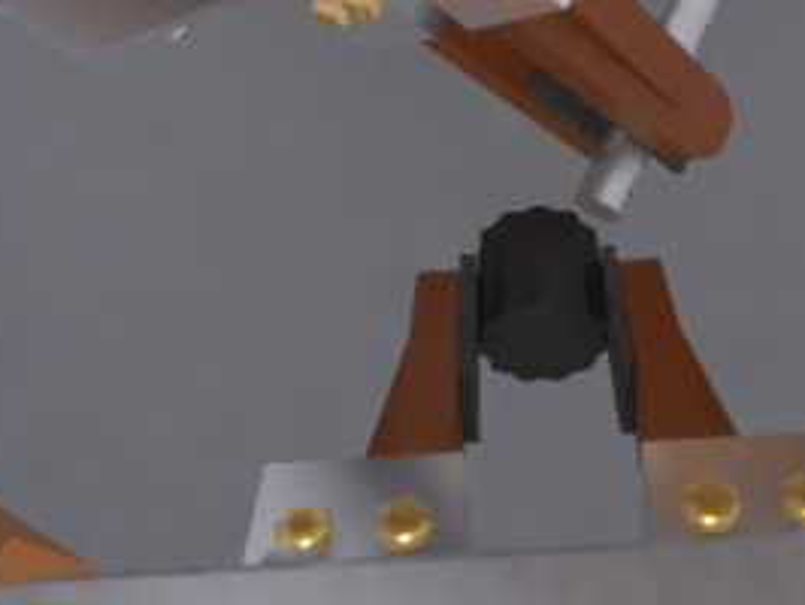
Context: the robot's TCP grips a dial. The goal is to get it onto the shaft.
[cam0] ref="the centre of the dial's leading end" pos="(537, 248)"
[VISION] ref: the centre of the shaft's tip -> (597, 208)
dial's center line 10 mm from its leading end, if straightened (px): (500, 323)

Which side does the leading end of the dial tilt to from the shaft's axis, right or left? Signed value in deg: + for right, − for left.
-22.4

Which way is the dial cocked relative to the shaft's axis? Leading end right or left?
left

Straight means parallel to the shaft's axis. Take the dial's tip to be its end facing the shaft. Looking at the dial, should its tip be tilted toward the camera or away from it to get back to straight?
toward
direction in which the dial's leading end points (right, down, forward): [-0.03, -0.68, 0.73]
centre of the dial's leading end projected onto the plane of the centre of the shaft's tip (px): (563, 194)

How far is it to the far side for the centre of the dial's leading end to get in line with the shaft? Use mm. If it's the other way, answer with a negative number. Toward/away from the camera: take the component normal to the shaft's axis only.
-0.6
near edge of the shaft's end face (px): (600, 201)
